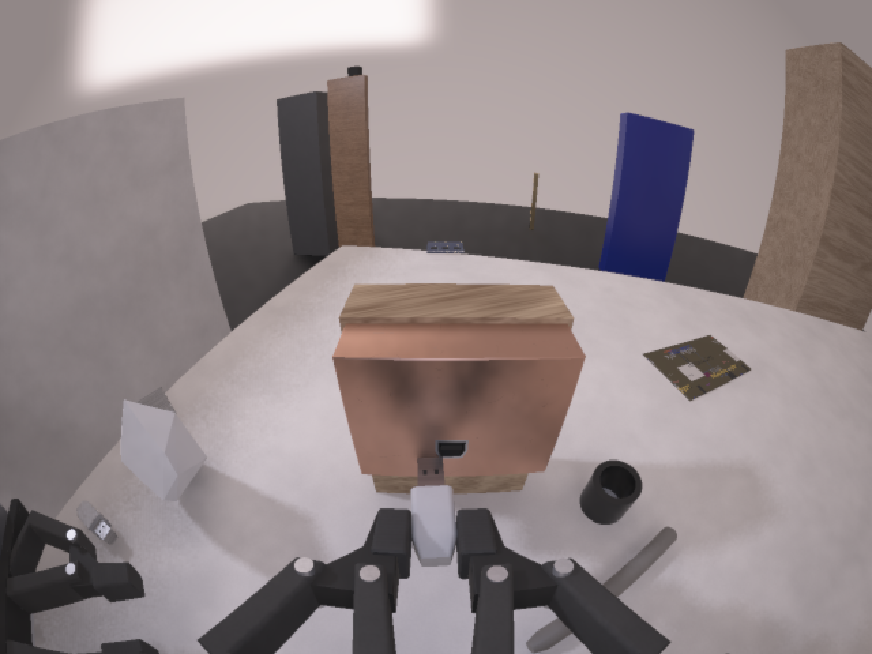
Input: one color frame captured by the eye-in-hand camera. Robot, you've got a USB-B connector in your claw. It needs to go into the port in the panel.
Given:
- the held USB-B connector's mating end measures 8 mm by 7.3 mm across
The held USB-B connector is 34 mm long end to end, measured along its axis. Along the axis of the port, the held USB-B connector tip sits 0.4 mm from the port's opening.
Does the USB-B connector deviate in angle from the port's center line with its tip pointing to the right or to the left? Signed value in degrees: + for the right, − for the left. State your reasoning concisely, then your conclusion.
Tip at [429, 463]
30 mm back along its center line: [435, 549]
If it were straight, that would be at [428, 549]
The difference has a component of 6.4 px to the right
At about 3.7 px/mm, that's 6.4 / 3.7 = 1.7 mm
Its tail end leans asin(1.7 / 30) = 3° that way, so its tip points to the left
Final answer: -3
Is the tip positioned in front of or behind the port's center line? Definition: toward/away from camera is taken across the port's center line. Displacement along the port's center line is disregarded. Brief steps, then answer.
Tip at [429, 463], port at [451, 449]
Gap along the axis ≈ 0.4 mm
Pushed straight in, it lands at [429, 462]
Its miss has a component of 12.9 px away from the viewer
Scale that way ≈ 1.83 px/mm
Offset = 12.9 / 1.83 = 7.0 mm
Final answer: behind
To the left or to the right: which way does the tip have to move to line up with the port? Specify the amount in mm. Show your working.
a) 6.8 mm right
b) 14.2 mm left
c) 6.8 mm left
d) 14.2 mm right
Tip at [429, 463], port at [451, 449]
Gap along the axis ≈ 0.4 mm
Pushed straight in, it lands at [429, 462]
Its miss has a component of 21.7 px to the left
Scale that way ≈ 3.18 px/mm
Offset = 21.7 / 3.18 = 6.8 mm
Final answer: a
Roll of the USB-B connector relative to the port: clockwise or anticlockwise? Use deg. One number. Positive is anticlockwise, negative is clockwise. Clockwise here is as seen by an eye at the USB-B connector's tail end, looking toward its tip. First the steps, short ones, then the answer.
Across its tip, its midline runs from [417, 464] to [442, 463]
Matched to the port, that would run from [417, 464] to [442, 463]
So it's rolled about 0°
Final answer: 0
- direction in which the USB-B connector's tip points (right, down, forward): [-0.06, -0.55, 0.84]
